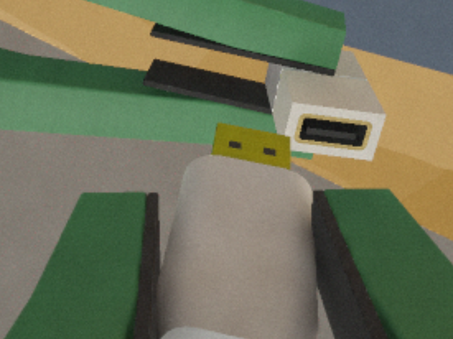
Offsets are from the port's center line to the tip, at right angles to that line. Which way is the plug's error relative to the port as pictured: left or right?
Left

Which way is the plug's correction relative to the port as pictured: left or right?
Right

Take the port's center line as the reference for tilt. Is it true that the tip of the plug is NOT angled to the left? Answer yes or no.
yes

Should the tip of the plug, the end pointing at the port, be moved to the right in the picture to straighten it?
No

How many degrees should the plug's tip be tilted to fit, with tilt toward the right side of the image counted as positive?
-8°

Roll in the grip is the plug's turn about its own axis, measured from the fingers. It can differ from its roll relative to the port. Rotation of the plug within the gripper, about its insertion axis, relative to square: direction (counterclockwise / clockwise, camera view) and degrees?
clockwise, 8°

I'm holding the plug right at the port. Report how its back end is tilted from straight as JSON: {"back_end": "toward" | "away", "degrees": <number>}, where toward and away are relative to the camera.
{"back_end": "toward", "degrees": 4}

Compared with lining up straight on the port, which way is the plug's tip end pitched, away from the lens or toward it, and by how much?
Away from the lens, 4°

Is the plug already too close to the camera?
Yes

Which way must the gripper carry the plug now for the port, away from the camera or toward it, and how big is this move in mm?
Away from the camera, 14.4 mm.
